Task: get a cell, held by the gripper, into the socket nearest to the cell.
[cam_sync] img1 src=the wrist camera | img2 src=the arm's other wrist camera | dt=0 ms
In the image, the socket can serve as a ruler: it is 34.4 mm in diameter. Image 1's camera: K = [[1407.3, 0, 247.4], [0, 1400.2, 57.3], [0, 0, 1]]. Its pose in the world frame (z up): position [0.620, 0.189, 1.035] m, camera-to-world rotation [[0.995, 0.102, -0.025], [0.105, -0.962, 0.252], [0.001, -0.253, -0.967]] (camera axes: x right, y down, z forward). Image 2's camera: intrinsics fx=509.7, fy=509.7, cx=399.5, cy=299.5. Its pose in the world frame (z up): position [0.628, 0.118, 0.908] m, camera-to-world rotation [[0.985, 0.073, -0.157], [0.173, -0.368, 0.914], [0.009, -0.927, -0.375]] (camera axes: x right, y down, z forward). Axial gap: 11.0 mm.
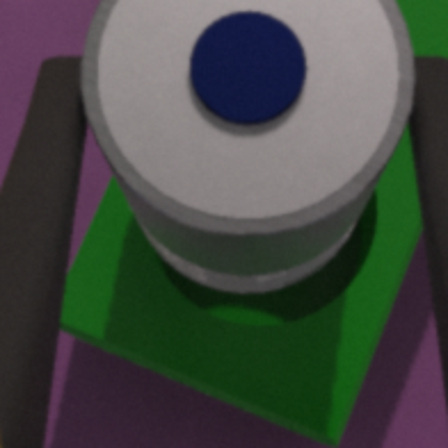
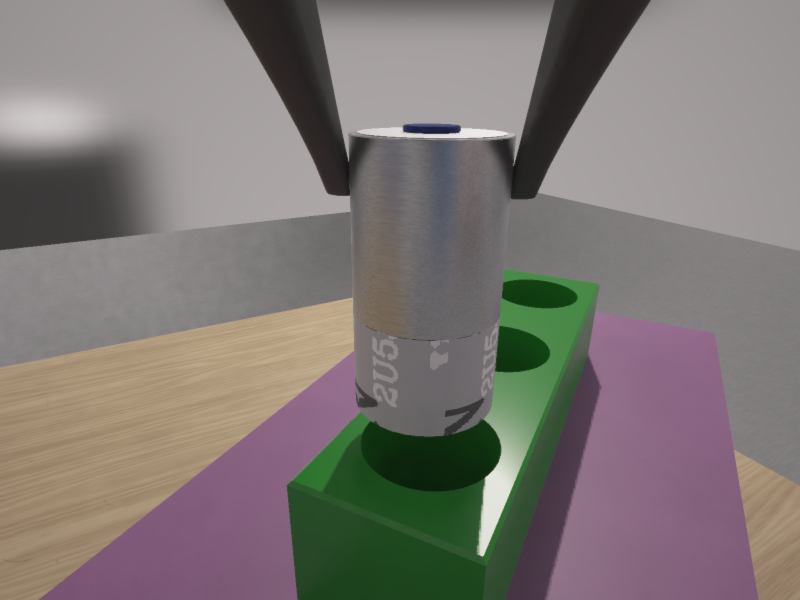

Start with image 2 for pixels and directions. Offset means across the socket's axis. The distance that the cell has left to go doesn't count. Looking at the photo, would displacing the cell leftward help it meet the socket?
No
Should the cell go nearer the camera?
Yes
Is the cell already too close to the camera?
No
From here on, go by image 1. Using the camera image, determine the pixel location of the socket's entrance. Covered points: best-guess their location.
[261, 208]
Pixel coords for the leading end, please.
[247, 175]
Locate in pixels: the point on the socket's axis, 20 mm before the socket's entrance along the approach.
[262, 185]
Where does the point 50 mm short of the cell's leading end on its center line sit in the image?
[247, 94]
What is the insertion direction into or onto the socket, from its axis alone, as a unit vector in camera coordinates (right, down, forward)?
[0.00, 0.25, 0.97]
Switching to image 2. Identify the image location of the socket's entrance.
[430, 441]
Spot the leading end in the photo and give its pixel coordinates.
[423, 395]
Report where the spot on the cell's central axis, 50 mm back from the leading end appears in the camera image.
[429, 187]
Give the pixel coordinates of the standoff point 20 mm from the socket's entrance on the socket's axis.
[433, 369]
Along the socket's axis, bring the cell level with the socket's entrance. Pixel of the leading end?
[422, 433]
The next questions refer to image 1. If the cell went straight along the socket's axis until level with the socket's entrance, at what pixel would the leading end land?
[247, 188]
